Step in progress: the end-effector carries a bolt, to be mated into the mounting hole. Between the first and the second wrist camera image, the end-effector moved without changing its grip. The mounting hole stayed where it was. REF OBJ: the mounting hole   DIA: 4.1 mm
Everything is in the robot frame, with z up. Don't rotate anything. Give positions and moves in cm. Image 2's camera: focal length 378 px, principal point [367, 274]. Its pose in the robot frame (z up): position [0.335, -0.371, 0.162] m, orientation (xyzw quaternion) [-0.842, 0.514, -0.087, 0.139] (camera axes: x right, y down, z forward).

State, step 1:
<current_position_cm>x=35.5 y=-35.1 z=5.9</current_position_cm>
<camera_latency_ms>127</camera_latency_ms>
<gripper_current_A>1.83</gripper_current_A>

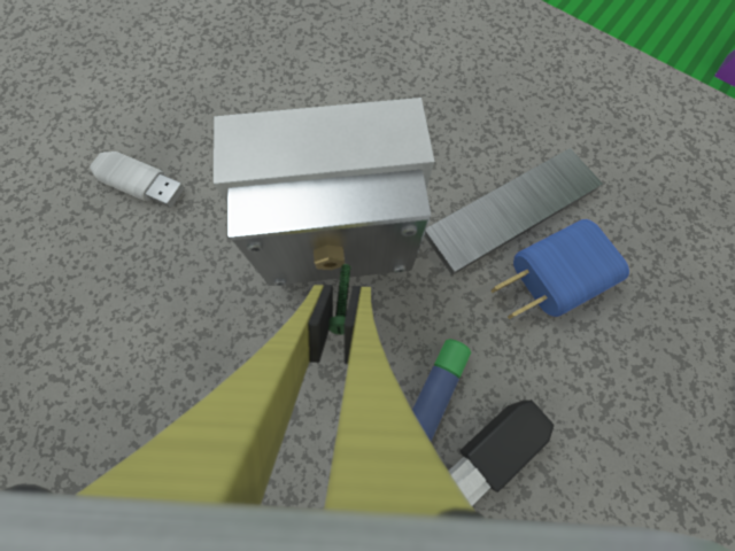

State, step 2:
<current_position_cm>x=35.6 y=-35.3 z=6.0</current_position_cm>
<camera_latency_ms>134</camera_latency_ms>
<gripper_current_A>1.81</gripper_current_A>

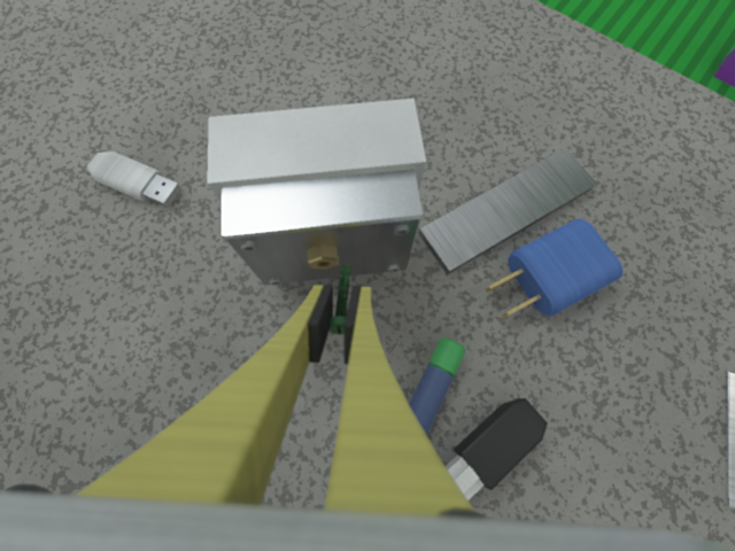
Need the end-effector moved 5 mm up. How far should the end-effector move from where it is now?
x=0.0 y=0.0 z=0.5

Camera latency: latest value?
134 ms

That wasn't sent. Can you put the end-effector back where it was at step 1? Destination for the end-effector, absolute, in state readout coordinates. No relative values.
x=35.5 y=-35.1 z=5.9
